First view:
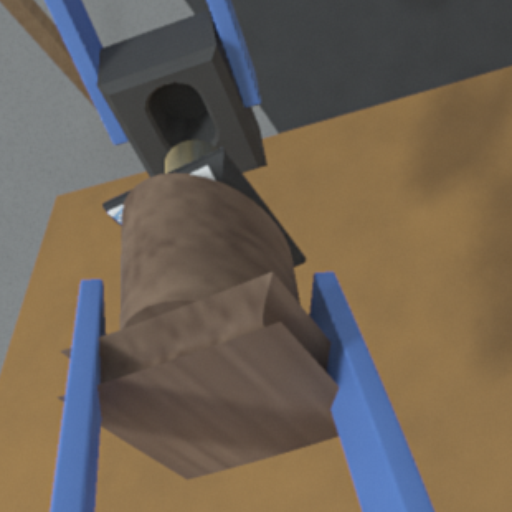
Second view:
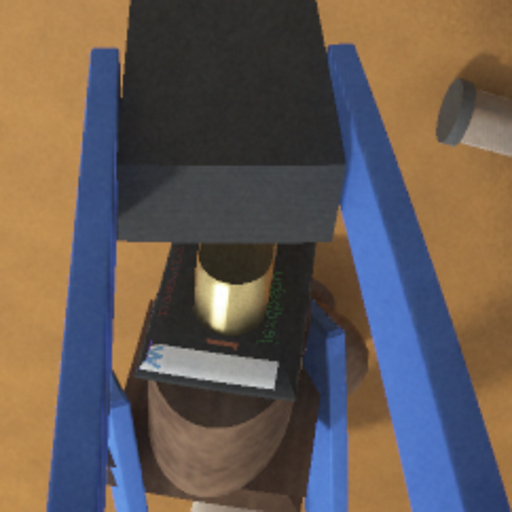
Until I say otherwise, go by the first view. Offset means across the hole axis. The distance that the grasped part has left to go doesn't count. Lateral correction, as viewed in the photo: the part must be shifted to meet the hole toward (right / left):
Left
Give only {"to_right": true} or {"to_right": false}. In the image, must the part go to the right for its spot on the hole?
{"to_right": false}
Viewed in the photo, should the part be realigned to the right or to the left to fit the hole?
Left
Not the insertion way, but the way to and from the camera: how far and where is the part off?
1 mm too far from the camera
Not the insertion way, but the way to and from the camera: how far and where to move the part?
1 mm closer to the camera
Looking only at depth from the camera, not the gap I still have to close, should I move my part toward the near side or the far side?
Toward the near side.
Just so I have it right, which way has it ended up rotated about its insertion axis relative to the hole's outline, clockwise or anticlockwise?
Anticlockwise
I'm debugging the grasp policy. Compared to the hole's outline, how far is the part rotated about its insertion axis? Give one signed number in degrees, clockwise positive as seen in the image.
-10°
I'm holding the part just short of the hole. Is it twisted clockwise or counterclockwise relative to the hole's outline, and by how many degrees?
Counterclockwise, 10 degrees.
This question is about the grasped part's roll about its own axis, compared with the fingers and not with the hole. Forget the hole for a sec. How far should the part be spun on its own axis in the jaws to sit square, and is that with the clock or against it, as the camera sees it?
32 degrees with the clock
